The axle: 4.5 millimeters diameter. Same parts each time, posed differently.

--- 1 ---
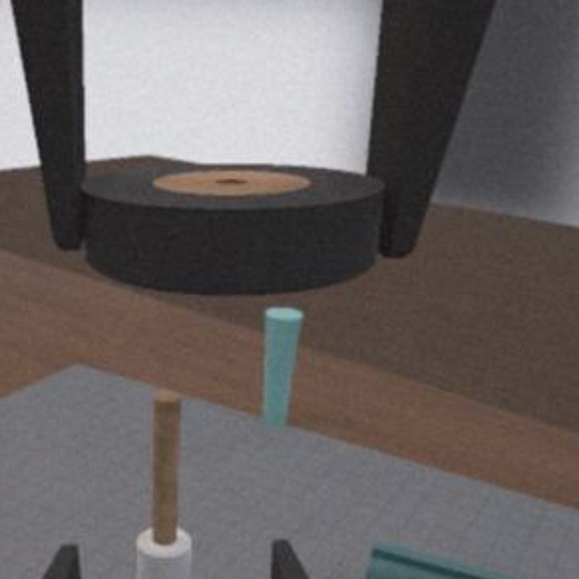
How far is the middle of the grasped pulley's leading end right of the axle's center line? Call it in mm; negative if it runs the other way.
+9.0
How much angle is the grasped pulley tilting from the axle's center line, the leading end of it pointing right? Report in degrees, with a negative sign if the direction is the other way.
+3
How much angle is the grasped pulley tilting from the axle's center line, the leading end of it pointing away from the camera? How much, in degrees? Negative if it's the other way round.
-1
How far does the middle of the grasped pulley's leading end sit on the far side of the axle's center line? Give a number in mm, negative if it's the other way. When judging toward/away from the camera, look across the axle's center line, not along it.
+0.6
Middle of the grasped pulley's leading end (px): (230, 257)
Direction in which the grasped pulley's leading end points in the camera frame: [0.01, 0.89, 0.46]
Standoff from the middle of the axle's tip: 22.7 mm

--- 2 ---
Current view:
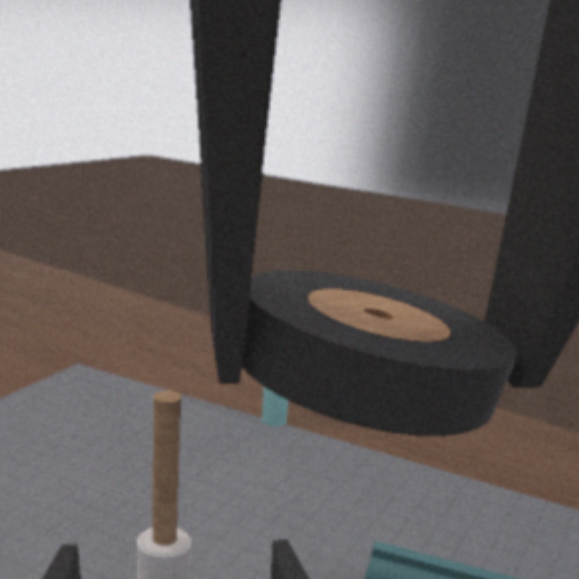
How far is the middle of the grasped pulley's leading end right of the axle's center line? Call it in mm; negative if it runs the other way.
+30.6
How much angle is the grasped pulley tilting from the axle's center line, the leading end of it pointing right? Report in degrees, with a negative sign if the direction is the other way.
-9
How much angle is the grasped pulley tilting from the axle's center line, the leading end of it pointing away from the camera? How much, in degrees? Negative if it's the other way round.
-1
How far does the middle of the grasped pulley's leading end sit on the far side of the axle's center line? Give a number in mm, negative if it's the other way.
+5.0
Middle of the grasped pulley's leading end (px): (359, 376)
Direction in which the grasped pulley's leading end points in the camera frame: [-0.19, 0.87, 0.46]
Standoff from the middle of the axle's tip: 3.9 mm

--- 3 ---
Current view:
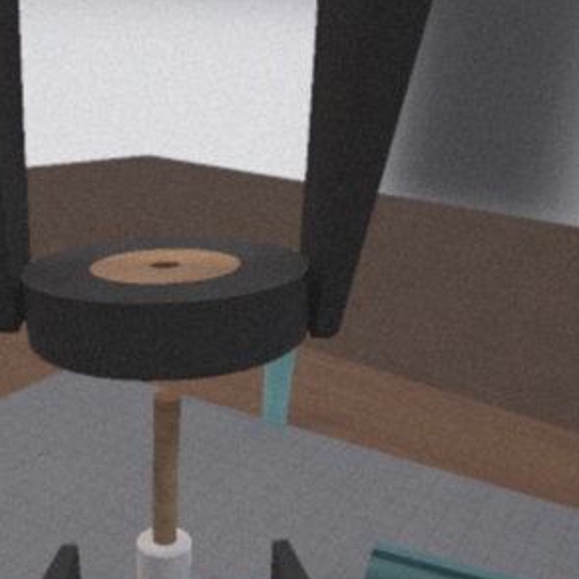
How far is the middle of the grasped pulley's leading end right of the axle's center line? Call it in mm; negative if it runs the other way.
0.0
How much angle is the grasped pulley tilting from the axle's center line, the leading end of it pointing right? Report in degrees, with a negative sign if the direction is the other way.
+4
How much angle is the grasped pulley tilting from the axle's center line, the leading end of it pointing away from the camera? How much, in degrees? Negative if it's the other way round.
-2
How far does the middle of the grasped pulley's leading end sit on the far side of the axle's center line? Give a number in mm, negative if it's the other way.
+0.1
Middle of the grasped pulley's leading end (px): (168, 334)
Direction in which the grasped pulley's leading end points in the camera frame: [0.03, 0.90, 0.44]
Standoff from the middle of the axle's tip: 10.5 mm

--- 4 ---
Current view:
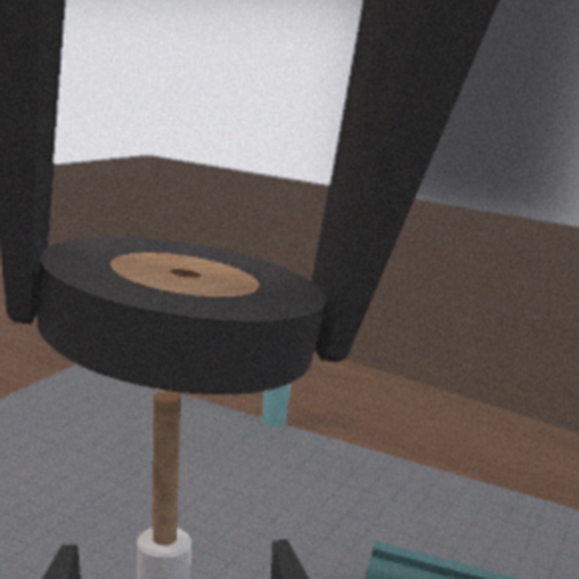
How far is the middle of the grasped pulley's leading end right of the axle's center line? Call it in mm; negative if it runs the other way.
+1.2
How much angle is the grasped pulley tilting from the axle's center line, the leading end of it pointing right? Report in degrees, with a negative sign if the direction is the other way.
-6
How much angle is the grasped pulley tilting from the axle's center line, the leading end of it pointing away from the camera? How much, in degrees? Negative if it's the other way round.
-1
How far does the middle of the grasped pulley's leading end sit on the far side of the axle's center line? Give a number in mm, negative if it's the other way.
+0.2
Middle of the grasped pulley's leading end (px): (175, 340)
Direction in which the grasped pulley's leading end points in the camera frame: [-0.15, 0.88, 0.45]
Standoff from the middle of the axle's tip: 9.4 mm

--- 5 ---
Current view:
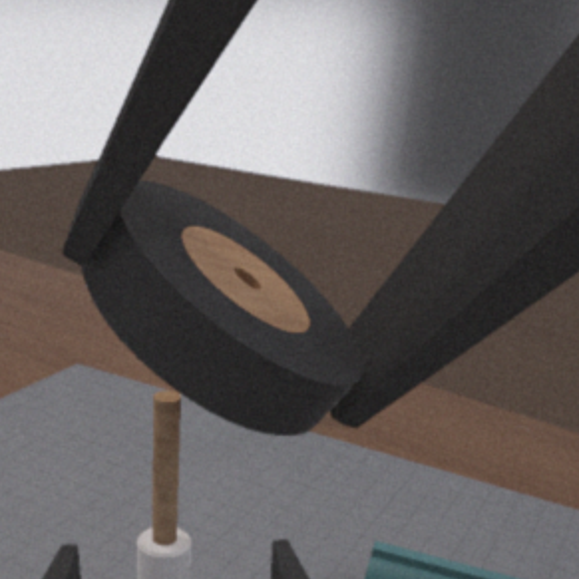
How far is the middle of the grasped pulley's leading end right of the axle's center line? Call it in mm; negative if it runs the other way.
+5.5
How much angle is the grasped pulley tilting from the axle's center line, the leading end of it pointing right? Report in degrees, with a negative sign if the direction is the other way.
-32
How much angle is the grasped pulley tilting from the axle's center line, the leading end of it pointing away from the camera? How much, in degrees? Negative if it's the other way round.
+8
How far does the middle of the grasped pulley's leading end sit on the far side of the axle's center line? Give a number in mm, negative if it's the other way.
-4.6
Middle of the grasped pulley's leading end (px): (204, 334)
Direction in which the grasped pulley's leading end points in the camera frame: [-0.57, 0.66, 0.49]
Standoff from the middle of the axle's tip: 12.4 mm

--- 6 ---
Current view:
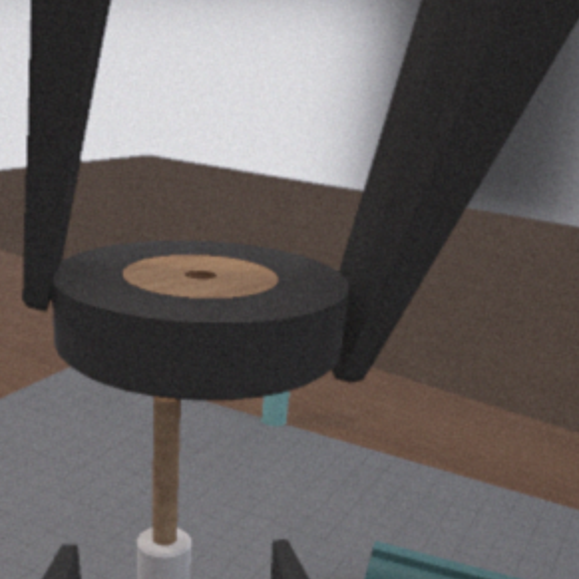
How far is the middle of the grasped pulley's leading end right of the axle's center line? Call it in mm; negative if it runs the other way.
+4.5
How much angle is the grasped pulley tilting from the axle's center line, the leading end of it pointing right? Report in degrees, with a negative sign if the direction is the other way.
0
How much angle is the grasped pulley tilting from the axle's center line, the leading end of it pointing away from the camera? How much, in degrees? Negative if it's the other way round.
0
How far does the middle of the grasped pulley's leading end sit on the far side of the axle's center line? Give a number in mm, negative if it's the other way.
-3.7
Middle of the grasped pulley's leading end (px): (197, 344)
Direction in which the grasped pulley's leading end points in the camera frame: [-0.04, 0.88, 0.47]
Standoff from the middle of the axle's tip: 10.3 mm

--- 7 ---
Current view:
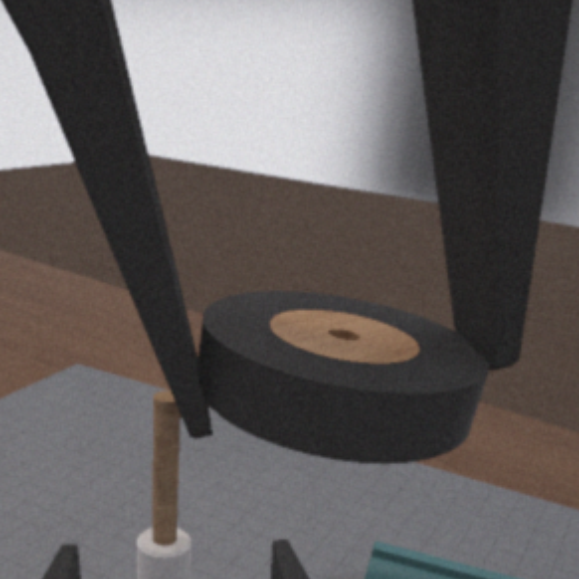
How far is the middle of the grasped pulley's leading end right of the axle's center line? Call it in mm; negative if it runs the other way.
+25.8
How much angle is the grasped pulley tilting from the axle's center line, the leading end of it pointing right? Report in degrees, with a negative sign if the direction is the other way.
-5
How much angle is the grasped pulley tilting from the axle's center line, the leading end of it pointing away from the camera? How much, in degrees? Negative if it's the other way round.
-1
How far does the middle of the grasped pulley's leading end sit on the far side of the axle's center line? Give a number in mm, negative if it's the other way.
-2.1
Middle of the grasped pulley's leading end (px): (329, 399)
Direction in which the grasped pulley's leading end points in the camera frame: [-0.12, 0.88, 0.46]
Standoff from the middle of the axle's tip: 2.3 mm
